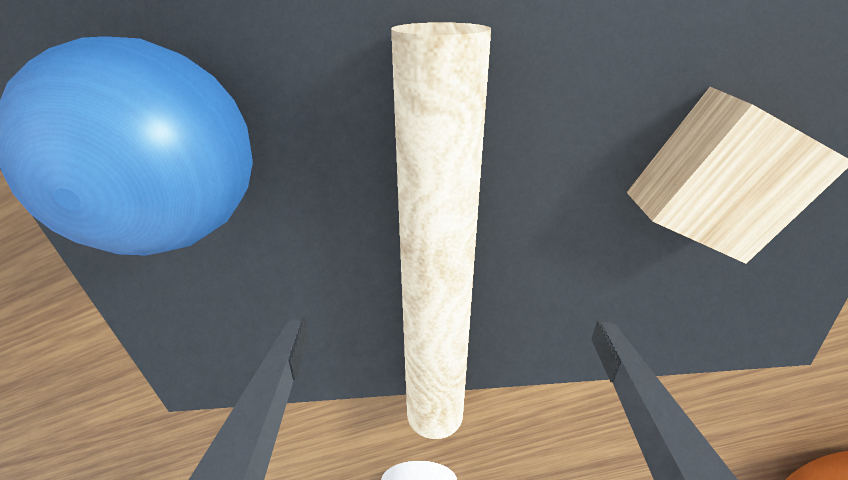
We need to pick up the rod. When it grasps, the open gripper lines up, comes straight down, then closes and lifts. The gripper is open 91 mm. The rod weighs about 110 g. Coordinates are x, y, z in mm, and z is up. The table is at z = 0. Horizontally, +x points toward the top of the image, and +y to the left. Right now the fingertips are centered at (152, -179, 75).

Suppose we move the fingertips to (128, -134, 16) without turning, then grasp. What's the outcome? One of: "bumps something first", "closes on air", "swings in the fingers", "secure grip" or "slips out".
bumps something first

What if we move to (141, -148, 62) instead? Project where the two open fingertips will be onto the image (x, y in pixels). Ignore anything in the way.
(231, 322) and (486, 324)

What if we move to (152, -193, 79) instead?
(346, 337) and (640, 339)

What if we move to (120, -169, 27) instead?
(318, 303) and (519, 305)

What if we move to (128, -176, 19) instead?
(336, 277) and (534, 279)
